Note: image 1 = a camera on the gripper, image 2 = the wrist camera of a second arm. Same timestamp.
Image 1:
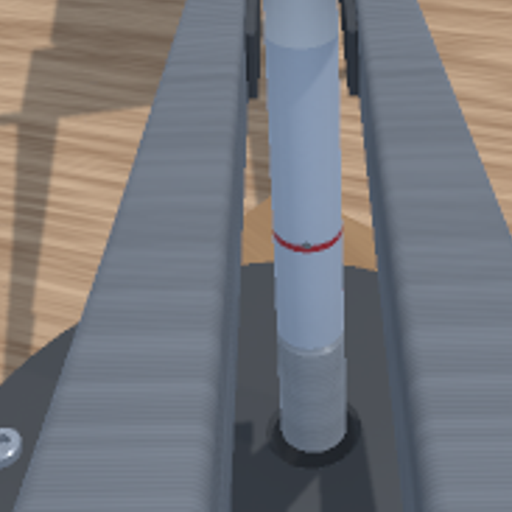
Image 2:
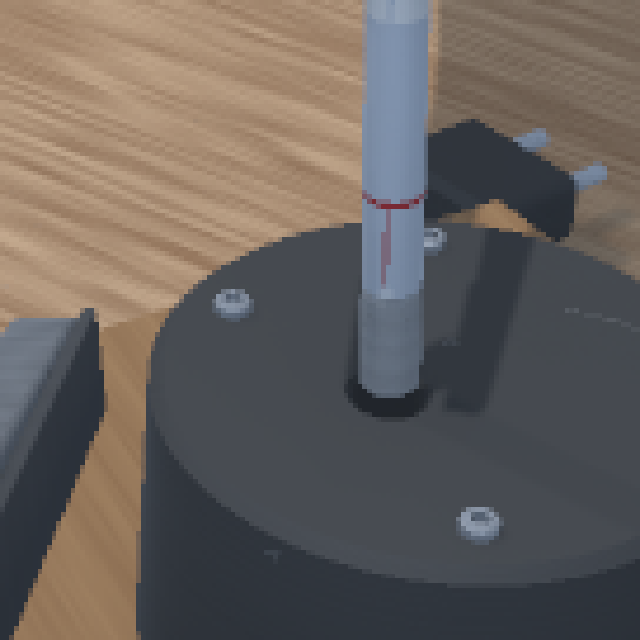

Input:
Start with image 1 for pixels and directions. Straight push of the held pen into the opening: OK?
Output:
No. Tilt the held pen's back end 4° left, pivoting on its bottom. Shift the held pen 0.9 mm away from the camera. Then push it straight in.
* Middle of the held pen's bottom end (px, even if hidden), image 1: (313, 433)
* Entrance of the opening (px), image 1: (313, 429)
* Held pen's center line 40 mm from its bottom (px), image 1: (304, 118)
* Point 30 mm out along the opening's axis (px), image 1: (283, 201)
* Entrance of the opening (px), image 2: (388, 392)
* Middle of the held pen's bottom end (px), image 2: (389, 386)
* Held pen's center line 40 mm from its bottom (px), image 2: (395, 89)
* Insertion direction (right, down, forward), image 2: [-0.12, 0.86, 0.50]
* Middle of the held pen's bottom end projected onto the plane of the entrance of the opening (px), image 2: (389, 388)
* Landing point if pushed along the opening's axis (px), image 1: (314, 435)
